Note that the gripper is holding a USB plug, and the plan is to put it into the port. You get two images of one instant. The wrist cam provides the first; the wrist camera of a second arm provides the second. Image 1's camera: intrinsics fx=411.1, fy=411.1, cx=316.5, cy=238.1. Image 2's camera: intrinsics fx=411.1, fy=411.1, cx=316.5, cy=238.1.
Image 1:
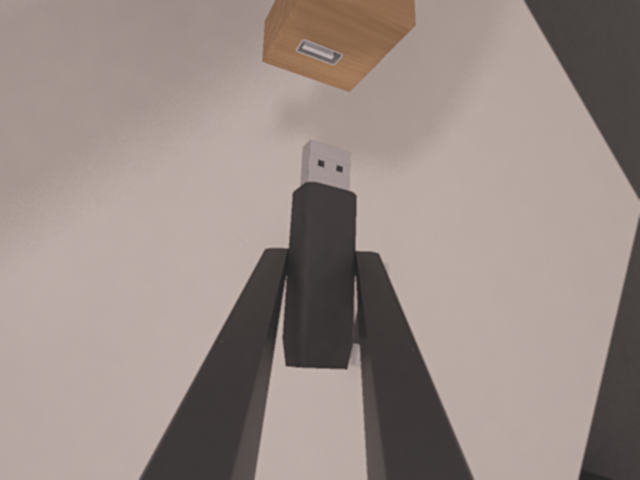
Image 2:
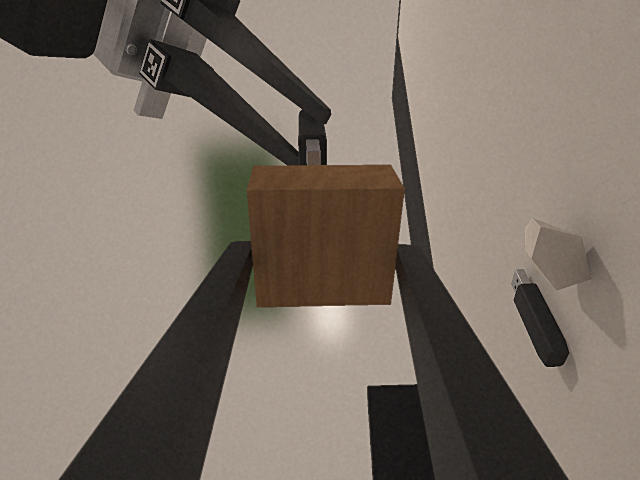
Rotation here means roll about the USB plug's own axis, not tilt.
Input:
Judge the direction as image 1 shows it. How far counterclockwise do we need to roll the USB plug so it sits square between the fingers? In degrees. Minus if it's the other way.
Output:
+29
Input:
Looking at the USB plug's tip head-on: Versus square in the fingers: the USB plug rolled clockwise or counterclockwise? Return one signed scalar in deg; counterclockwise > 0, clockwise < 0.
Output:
+29
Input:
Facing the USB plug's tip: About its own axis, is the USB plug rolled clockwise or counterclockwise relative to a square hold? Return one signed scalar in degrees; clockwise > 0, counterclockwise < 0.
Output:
-29
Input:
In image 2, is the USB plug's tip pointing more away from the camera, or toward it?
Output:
toward
